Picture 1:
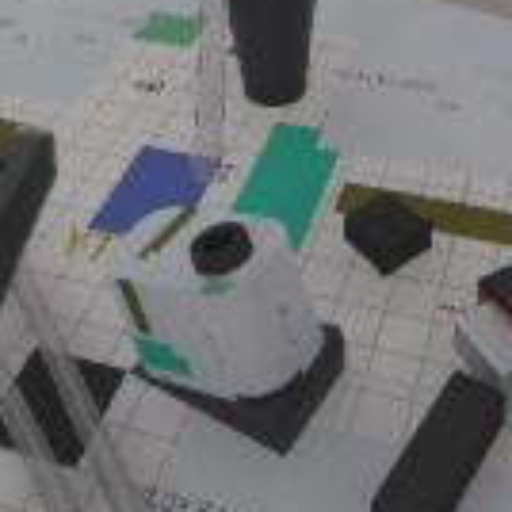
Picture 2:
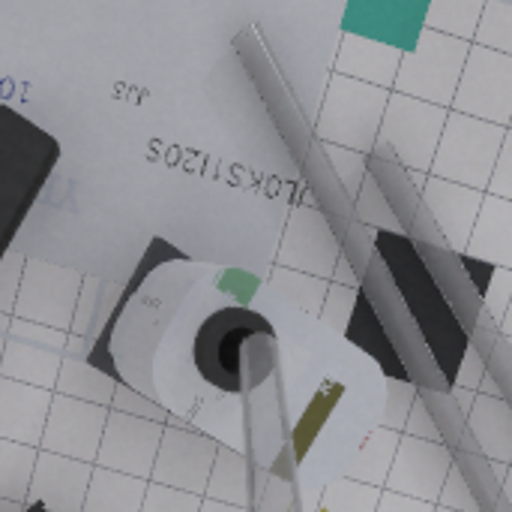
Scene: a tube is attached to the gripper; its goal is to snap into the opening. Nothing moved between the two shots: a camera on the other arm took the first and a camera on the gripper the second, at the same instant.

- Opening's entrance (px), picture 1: x=218, y=240
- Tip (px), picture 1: x=207, y=177
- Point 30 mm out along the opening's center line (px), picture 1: x=181, y=144
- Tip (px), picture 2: x=259, y=352
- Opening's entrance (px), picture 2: x=239, y=351
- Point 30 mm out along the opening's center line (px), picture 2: x=300, y=373
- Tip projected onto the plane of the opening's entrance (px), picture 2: x=221, y=339
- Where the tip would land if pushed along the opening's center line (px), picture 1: x=232, y=243
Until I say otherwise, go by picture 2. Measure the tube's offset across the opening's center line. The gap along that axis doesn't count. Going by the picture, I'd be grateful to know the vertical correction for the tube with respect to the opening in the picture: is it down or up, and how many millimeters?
Down, 1.0 mm
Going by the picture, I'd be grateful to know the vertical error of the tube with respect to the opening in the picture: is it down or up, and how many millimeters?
Up, 1.0 mm
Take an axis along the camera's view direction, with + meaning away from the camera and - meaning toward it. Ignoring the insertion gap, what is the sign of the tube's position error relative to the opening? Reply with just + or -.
-
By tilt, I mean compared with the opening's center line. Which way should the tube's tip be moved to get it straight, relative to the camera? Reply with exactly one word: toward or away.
toward
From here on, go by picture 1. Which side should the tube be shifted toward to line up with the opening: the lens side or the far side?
the far side
